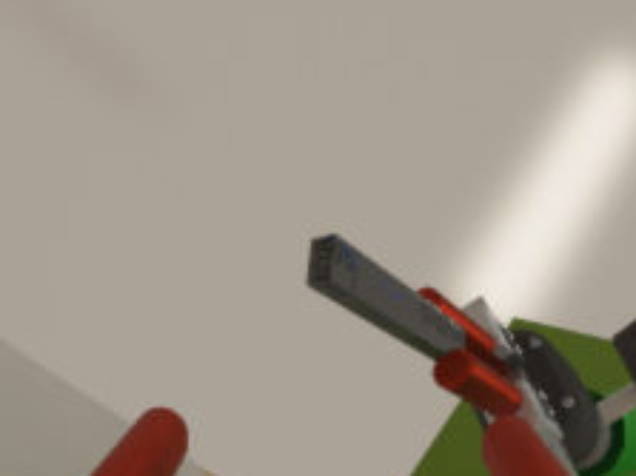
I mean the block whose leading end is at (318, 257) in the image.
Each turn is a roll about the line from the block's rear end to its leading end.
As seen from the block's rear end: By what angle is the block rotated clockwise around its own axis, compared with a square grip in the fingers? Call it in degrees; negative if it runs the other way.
-27.5
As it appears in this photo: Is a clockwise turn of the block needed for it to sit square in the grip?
no
